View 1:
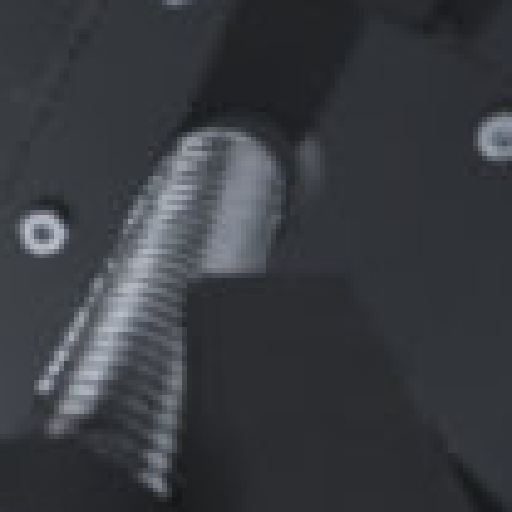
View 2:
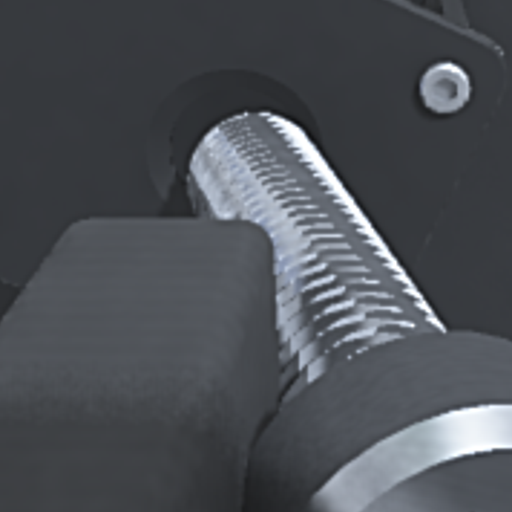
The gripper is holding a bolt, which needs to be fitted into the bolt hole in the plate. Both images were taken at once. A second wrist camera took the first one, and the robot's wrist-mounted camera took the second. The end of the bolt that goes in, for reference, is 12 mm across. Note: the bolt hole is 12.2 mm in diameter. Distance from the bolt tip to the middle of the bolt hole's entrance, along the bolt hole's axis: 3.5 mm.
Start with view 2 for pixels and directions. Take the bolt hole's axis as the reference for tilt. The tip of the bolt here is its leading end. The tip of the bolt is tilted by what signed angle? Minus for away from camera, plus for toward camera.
-7°
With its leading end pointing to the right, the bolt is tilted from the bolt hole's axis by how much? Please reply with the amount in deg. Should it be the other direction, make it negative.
-12
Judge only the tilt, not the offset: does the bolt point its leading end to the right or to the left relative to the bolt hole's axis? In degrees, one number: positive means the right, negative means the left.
-12
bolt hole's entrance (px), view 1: [239, 175]
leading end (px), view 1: [221, 182]
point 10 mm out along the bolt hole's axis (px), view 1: [248, 217]
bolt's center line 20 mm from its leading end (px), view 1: [179, 285]
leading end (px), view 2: [253, 174]
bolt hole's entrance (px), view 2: [235, 153]
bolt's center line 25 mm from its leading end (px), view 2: [306, 280]
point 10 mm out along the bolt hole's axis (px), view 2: [222, 195]
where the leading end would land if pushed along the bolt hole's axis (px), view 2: [256, 160]
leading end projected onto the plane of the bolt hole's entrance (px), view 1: [219, 168]
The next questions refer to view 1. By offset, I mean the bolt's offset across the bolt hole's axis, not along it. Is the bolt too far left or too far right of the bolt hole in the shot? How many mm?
Left, 1.8 mm
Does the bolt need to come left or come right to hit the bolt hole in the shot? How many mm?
Right, 1.8 mm
